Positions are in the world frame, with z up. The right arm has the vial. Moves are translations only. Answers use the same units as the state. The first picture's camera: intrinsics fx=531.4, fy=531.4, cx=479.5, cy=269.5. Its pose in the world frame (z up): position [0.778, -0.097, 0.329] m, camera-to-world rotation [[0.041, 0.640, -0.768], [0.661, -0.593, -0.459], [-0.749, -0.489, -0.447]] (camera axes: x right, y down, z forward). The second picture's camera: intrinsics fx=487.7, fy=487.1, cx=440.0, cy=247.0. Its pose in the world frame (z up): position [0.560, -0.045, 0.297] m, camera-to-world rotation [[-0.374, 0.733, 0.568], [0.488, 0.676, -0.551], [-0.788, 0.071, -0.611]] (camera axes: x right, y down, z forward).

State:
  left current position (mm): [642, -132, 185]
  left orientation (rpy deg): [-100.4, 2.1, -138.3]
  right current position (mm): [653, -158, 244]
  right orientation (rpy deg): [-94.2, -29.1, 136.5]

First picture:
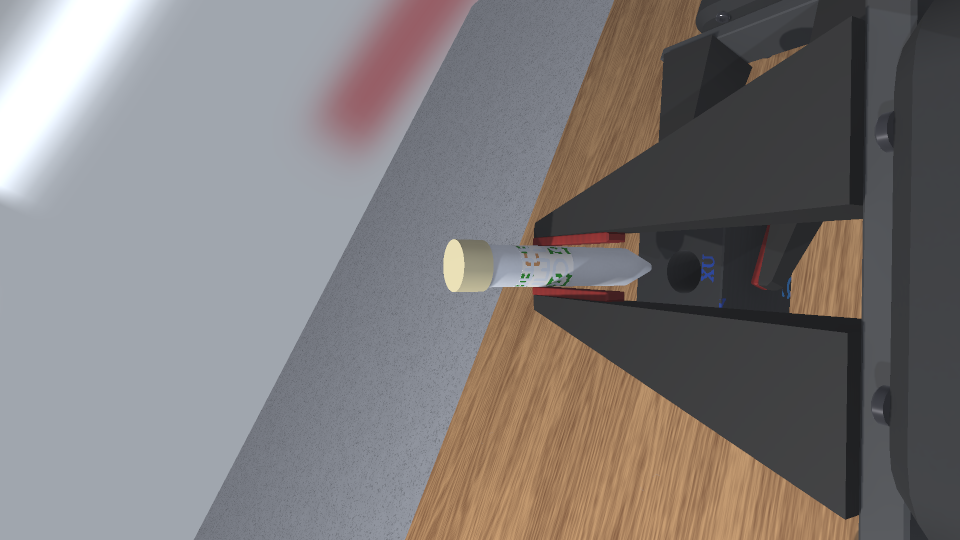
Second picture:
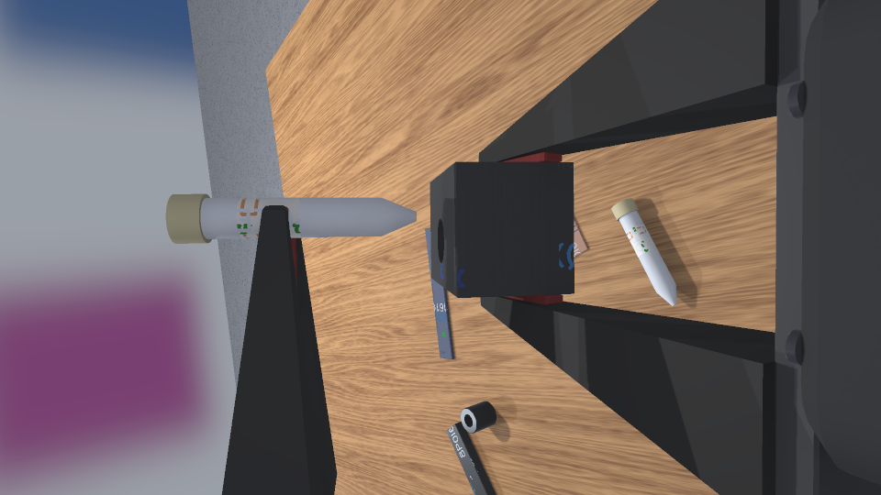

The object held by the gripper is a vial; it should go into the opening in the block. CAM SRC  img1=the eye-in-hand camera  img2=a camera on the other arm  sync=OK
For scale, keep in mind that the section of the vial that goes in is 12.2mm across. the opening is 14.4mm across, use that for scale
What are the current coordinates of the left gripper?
[642, -132, 185]

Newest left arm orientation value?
[-100.4, 2.1, -138.3]

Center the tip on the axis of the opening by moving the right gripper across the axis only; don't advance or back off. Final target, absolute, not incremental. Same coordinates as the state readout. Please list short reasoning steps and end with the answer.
Now at [653, -158, 244]
Move by [6, 5, 0]
x: 653 + 6 = 659
y: -158 + 5 = -153
z: 244 + 0 = 244
Answer: [659, -153, 244]
